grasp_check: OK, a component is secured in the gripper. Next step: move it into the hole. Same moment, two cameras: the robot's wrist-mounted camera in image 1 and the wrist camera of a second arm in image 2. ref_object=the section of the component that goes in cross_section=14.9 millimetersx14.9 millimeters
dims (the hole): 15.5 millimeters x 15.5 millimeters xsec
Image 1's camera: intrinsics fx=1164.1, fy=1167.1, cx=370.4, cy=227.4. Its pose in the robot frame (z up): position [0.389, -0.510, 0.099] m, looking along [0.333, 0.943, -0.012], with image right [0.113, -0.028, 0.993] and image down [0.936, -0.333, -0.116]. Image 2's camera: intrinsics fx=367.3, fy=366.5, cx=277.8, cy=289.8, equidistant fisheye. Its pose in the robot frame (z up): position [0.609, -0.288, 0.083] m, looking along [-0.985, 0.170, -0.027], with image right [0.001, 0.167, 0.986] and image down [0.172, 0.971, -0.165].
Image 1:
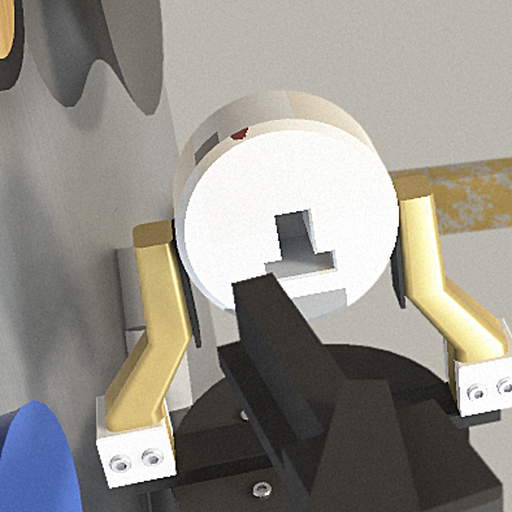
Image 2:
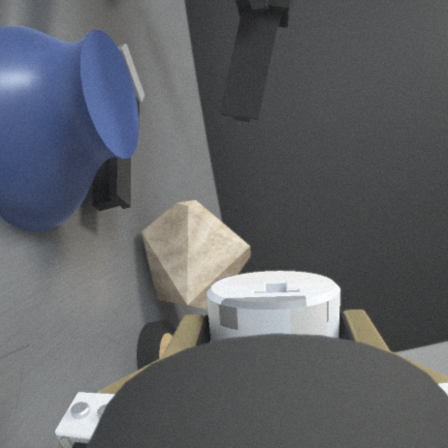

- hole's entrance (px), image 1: (296, 245)
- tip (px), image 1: (257, 316)
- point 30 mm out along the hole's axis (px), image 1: (314, 306)
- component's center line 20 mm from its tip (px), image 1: (296, 379)
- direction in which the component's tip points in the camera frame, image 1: [-0.38, -0.40, 0.83]
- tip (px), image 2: (241, 118)
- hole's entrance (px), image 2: (275, 286)
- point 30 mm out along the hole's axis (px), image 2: (273, 203)
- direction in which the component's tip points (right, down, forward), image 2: [-0.18, 0.93, 0.31]
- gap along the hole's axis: 64.8 mm
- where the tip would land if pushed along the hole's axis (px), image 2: (246, 276)
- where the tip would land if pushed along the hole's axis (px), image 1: (230, 176)

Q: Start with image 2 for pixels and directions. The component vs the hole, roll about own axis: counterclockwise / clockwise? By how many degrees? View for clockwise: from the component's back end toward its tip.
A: 1° clockwise

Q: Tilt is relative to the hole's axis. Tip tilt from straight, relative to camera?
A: 4° away from the camera.

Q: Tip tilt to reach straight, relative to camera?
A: 4° toward the camera.

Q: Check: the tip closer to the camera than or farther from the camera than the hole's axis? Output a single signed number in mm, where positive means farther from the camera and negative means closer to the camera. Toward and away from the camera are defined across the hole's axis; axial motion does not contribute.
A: 19.2

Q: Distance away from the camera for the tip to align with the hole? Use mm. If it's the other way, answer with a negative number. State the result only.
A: -19.2

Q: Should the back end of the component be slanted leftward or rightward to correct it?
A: It should be slanted leftward.

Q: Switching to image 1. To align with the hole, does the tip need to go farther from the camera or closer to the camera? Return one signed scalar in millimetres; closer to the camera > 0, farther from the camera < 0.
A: -19.6
